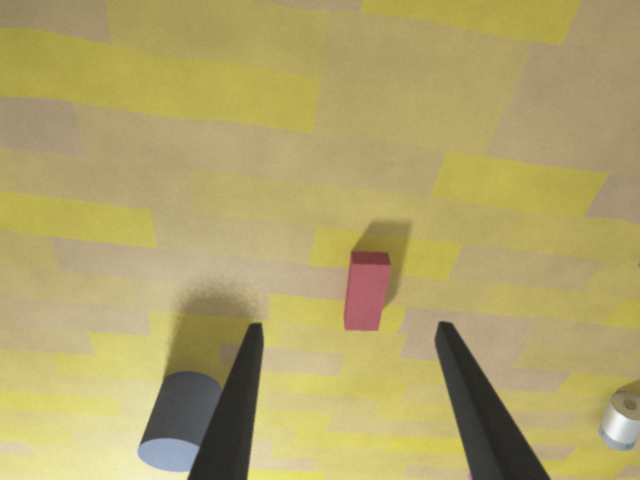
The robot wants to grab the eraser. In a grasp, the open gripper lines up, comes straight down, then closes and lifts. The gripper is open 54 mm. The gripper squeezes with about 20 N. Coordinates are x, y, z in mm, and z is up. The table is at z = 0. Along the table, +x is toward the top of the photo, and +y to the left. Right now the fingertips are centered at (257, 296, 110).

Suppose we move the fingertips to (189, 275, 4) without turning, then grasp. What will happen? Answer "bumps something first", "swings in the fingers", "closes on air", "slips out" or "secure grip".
secure grip

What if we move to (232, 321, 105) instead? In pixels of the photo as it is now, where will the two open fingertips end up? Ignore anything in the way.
(200, 368) and (352, 367)

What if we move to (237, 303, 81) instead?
(257, 309) and (392, 308)

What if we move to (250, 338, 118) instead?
(122, 367) and (301, 366)

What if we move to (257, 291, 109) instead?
(280, 331) and (452, 330)
